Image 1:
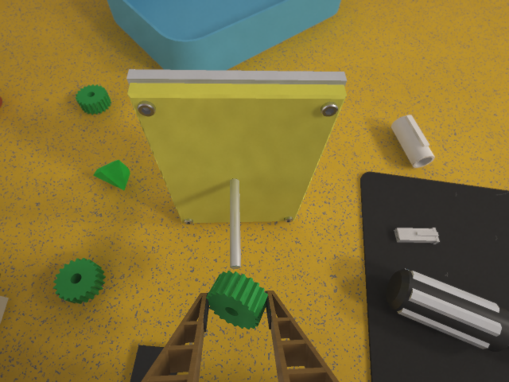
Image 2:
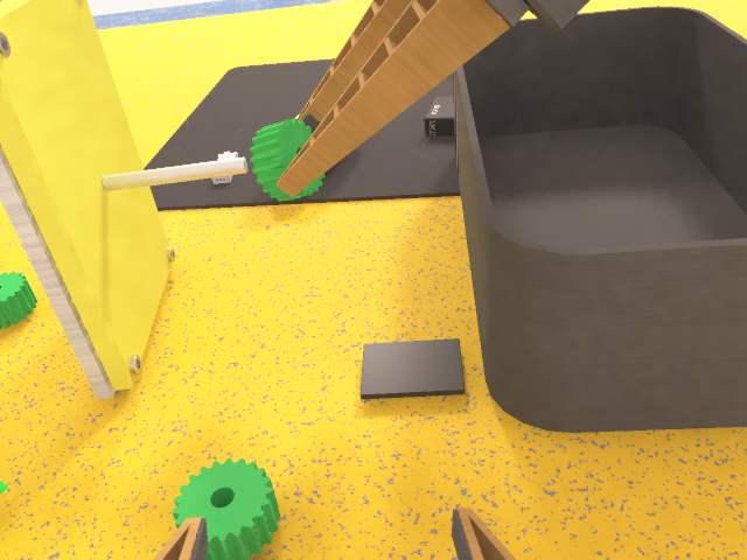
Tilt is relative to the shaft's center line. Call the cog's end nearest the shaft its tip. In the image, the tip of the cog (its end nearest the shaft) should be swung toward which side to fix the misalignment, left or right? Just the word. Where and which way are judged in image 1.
left
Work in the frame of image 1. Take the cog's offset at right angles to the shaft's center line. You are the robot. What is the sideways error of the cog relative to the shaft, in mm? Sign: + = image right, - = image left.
+3 mm
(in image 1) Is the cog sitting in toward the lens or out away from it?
out
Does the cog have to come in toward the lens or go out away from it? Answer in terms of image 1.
in
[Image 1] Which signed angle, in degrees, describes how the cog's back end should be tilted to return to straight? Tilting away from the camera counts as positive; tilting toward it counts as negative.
+20°
